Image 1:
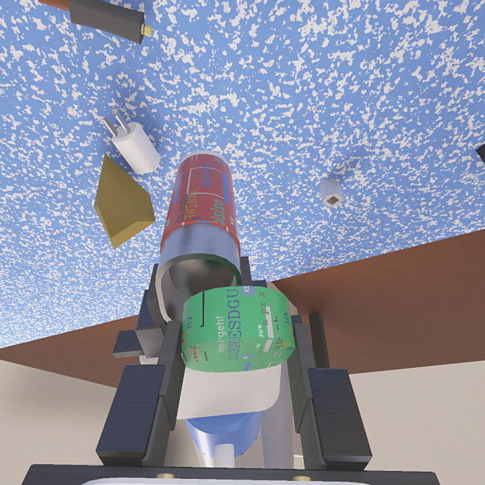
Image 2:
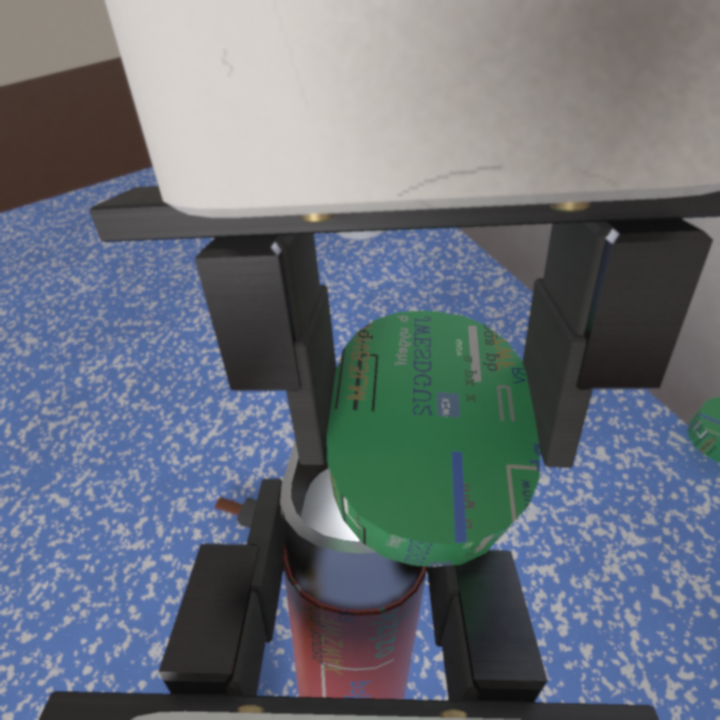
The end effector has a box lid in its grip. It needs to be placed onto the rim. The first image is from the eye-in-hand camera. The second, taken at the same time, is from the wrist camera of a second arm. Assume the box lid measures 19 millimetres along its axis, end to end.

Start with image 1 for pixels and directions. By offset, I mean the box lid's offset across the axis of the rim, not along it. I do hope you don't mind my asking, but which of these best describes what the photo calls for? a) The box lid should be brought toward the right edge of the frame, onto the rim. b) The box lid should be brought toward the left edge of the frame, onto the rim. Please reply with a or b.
b
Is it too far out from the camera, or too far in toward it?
Too far out from the camera, 0.7 mm.
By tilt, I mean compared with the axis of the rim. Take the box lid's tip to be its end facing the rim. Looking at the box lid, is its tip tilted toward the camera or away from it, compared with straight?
toward
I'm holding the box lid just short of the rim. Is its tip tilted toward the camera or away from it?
Toward the camera.
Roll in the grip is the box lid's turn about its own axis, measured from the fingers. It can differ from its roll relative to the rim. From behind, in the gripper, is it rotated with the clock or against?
with
